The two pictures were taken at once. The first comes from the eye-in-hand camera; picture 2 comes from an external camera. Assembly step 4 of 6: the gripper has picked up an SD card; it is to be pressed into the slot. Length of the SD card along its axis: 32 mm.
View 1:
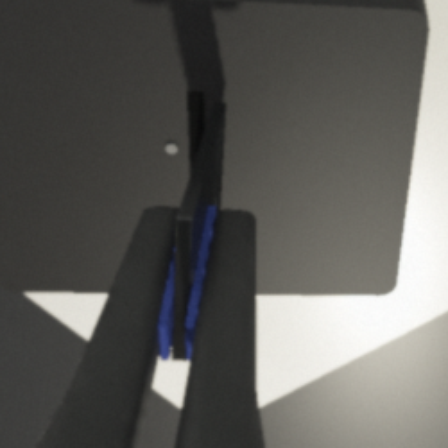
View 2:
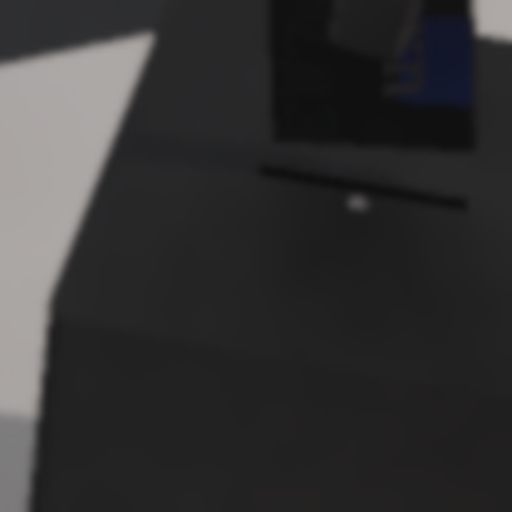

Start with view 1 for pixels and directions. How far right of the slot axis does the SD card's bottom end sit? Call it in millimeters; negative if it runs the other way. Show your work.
Leading end at (217, 163), slot at (197, 148)
Gap along the axis ≈ 3.4 mm
Pushed straight in, it lands at (220, 150)
Its miss has a component of 22.8 px right
Scale that way ≈ 5.74 px/mm
Offset = 22.8 / 5.74 = 4.0 mm
Final answer: 4.0

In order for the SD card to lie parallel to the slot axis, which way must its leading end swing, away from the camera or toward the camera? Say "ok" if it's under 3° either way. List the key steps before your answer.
Leading end at (217, 163)
30 mm back along its center line: (184, 282)
If it were straight, that would be at (185, 306)
The difference has a component of 21.9 px toward the camera
At about 5.07 px/mm, that's 21.9 / 5.07 = 4.3 mm
Its tail end leans asin(4.3 / 30) = 8° that way, so its leading end points away from the camera
Final answer: toward

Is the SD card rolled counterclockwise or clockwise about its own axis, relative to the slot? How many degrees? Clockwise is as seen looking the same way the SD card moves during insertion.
clockwise, 2°

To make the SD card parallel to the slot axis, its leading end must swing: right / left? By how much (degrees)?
left, 2°

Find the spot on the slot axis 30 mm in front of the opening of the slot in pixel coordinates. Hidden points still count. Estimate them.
(161, 285)

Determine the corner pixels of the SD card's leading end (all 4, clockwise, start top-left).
(214, 101), (226, 102), (220, 221), (208, 220)

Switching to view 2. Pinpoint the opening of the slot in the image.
(363, 186)

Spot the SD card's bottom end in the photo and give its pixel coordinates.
(374, 143)

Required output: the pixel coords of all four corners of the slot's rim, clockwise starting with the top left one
(263, 162), (468, 198), (465, 209), (259, 174)

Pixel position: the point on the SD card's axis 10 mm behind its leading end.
(372, 68)

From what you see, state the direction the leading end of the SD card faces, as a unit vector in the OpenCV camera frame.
[0.12, 0.76, 0.64]

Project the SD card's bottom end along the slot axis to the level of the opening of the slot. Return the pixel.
(371, 168)

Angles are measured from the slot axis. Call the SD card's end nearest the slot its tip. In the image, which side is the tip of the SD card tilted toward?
Right
